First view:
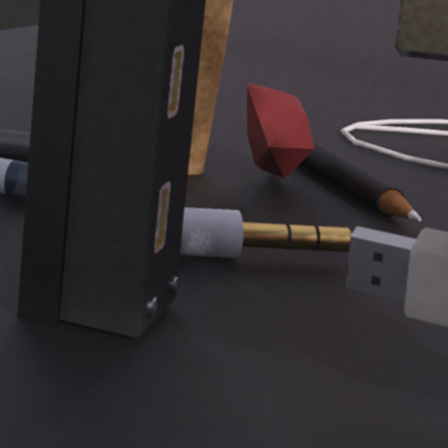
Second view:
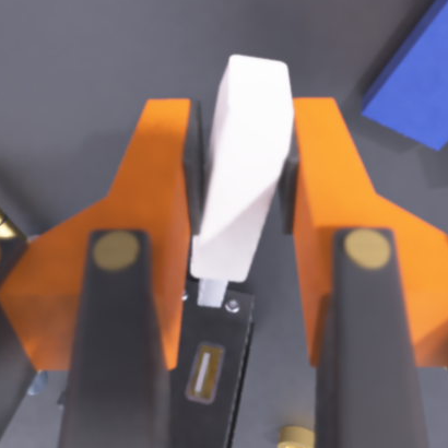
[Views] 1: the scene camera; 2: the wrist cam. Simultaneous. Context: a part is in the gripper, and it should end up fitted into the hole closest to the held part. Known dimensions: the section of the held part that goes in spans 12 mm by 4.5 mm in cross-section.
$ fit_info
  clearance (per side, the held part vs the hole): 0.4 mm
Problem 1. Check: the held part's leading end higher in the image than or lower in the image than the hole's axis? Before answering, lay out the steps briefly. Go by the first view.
Leading end at [351, 257], hole at [162, 217]
Gap along the axis ≈ 39.1 mm
Pushed straight in, it lands at [162, 220]
Its miss has a component of 2.9 px toward the bottom of the picture
Scale that way ≈ 4.72 px/mm
Offset = 2.9 / 4.72 = 0.6 mm
So: Lower
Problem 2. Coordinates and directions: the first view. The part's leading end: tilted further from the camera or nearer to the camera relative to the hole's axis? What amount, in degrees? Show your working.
If it were straight, the part would be seen about 83° from end-on
It's seen about 78° from end-on
Its back end leans 83 - 78 = 5° nearer to the camera, so its leading end points further from the camera
So: 5° further
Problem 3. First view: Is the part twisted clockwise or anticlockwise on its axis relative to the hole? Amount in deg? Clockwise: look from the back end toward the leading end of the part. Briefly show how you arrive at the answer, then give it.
Across its leading end, its midline runs from [349, 283] to [353, 230]
Matched to the hole, that would run from [347, 285] to [355, 228]
So it's rolled about 12° anticlockwise
So: 12° anticlockwise
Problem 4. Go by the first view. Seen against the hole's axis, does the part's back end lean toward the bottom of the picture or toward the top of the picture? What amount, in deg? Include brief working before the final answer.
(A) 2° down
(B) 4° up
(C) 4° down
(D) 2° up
Leading end at [351, 257]
10 mm back along its center line: [402, 269]
If it were straight, that would be at [403, 267]
The difference has a component of 1.9 px toward the bottom of the picture
At about 5.15 px/mm, that's 1.9 / 5.15 = 0.4 mm
Its back end leans asin(0.4 / 10) = 2° that way, so its leading end points toward the top of the picture
So: A
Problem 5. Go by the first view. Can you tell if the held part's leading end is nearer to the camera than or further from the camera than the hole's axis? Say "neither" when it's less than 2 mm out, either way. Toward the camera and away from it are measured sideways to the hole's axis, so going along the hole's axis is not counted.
neither
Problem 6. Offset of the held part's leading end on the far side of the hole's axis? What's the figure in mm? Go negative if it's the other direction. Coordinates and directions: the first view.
0.5
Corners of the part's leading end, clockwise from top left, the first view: [356, 225], [352, 278], [345, 288], [350, 235]
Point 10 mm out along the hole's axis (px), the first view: [208, 226]
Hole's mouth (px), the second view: [205, 371]
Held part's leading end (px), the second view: [210, 279]
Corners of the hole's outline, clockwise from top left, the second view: [202, 344], [221, 349], [209, 400], [188, 394]
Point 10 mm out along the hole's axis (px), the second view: [207, 351]
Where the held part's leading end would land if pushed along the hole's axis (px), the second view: [205, 367]
